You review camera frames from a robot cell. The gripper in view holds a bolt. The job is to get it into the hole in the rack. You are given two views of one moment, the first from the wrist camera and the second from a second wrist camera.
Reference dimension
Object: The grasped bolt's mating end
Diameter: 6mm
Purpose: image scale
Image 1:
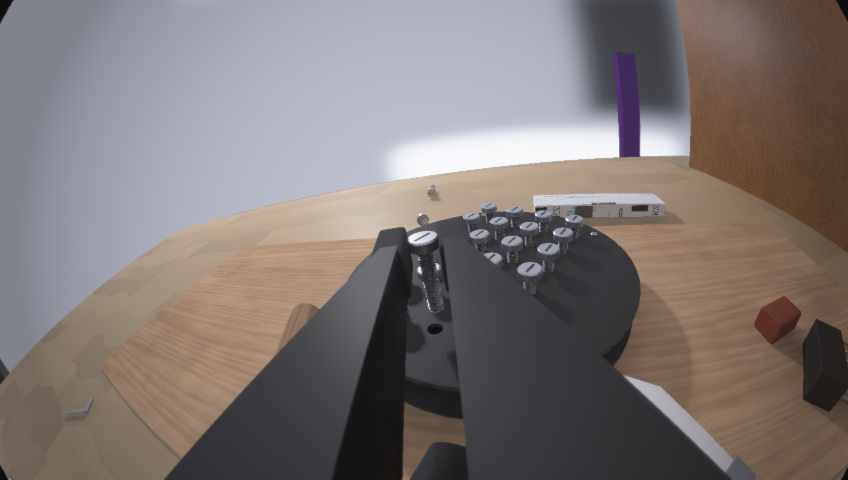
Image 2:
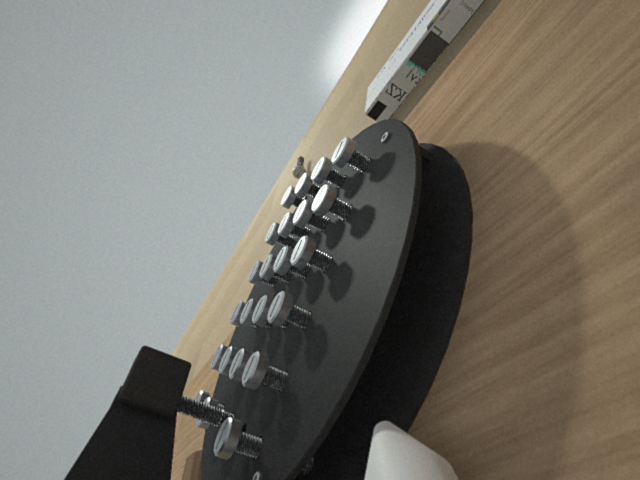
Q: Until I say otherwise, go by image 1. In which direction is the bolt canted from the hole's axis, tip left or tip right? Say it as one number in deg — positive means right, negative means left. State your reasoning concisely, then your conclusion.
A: Tip at (436, 308)
30 mm back along its center line: (422, 239)
If it were straight, that would be at (423, 239)
The difference has a component of 0.9 px left
At about 2.89 px/mm, that's 0.9 / 2.89 = 0.3 mm
Its rear end leans asin(0.3 / 30) = 1° that way, so its tip points right
Answer: 1

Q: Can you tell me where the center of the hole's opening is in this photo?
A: (435, 328)

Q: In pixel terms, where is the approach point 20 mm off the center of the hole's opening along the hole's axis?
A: (427, 289)

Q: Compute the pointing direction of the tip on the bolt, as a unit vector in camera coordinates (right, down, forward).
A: [0.18, 0.90, 0.40]

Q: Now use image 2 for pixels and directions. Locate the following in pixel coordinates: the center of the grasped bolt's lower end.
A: (220, 418)

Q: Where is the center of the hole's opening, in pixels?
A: (242, 432)

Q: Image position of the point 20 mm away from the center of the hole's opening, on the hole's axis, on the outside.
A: (188, 414)

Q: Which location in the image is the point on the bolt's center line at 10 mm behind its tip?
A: (193, 408)

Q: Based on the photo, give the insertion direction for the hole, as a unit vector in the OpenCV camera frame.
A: [0.85, 0.43, 0.29]

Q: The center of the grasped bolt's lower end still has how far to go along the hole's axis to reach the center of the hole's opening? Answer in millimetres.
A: 9.5 mm

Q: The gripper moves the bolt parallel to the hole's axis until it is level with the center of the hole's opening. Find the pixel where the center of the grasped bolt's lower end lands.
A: (245, 426)

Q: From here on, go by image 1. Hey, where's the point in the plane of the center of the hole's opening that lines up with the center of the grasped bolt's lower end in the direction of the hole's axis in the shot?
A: (440, 326)

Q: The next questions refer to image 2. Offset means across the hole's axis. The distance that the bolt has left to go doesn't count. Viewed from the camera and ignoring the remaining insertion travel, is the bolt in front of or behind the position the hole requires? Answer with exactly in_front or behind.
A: in_front

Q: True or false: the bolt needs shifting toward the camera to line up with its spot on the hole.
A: False
